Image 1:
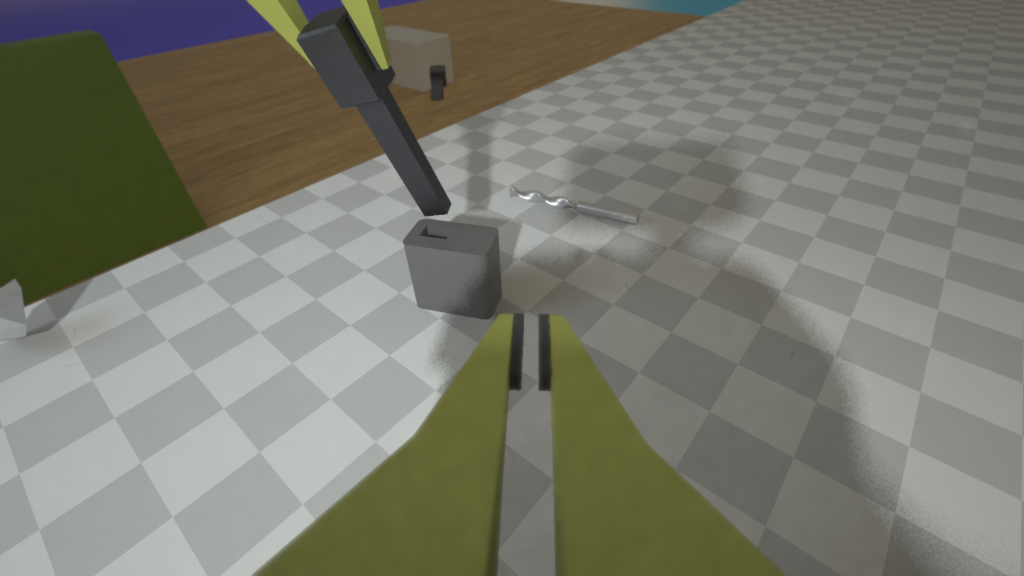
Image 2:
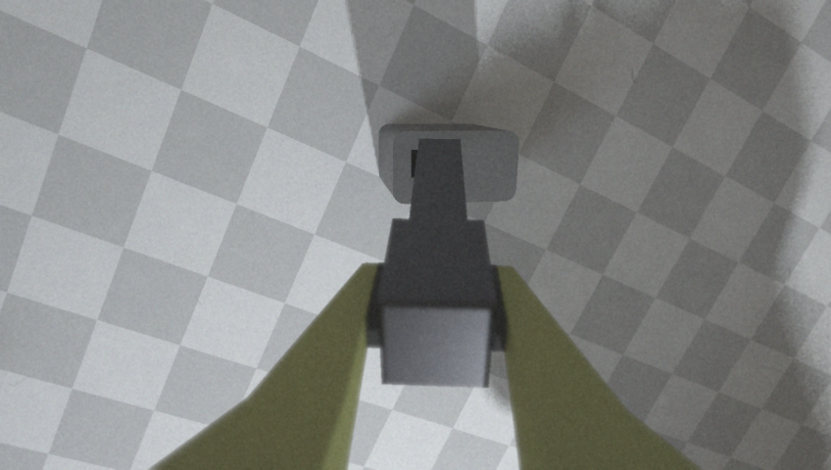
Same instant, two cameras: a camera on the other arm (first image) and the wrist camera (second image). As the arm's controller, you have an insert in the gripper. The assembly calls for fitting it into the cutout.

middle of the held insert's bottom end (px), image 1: (438, 211)
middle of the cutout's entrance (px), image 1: (436, 232)
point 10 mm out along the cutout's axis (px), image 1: (433, 214)
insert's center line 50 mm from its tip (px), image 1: (386, 122)
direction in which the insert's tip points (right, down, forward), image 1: [0.30, 0.60, 0.74]
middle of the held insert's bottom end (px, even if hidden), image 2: (439, 149)
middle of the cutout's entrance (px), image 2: (432, 163)
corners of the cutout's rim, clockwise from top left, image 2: (411, 149), (454, 149), (453, 177), (410, 177)
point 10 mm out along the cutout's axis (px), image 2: (439, 167)
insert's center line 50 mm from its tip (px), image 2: (437, 225)
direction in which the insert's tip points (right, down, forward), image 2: [0.05, -0.49, 0.87]
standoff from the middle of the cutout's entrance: 9 mm
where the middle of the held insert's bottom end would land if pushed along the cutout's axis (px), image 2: (433, 146)
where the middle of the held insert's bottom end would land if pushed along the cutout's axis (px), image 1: (441, 226)
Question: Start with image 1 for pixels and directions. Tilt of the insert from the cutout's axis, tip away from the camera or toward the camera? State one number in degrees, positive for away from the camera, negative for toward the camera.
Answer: +7
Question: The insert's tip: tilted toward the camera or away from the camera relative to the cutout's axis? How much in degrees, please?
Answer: away, 7°
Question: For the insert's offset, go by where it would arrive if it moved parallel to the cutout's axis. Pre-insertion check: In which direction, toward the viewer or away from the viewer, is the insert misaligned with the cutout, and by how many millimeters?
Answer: Away from the viewer, 5 mm
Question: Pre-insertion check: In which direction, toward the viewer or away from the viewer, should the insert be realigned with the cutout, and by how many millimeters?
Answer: Toward the viewer, 5 mm
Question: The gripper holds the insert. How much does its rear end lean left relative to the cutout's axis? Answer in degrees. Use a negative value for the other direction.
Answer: +18
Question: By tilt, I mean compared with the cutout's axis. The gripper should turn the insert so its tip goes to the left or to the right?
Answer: So the tip goes to the left.
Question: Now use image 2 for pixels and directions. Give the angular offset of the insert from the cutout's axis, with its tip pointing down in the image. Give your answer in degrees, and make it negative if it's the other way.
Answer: -14
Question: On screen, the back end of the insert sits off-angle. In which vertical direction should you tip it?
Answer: Up
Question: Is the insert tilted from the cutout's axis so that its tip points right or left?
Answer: right
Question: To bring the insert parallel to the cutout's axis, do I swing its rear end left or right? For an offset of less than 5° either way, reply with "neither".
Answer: right
